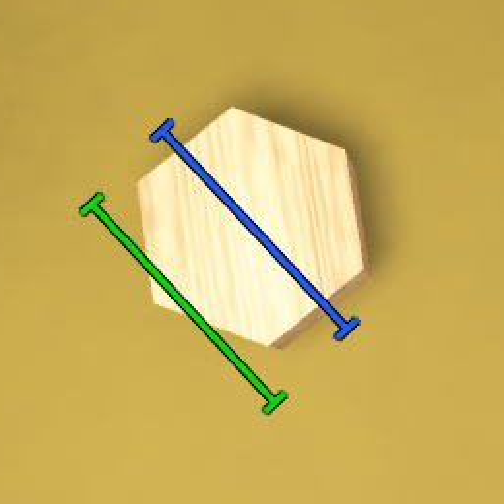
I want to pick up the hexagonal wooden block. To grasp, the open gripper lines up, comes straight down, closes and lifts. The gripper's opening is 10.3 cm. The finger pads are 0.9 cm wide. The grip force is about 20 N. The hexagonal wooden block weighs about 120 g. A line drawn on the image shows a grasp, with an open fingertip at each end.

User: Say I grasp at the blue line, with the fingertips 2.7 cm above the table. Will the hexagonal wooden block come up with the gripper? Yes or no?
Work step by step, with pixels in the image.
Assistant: Open fingertips: (162, 130) and (346, 329)
Way in: clear.
The fingers overlap it by 1.2 cm from their tips.
Width at the pads: 7.7 cm
Once gripped, the pads press on it head-on.
Weight: about 120 g
Center of mass: (258, 232), 0.0 cm horizontally from the middle of where it's gripped
The pads can hold that.
Answer: Yes
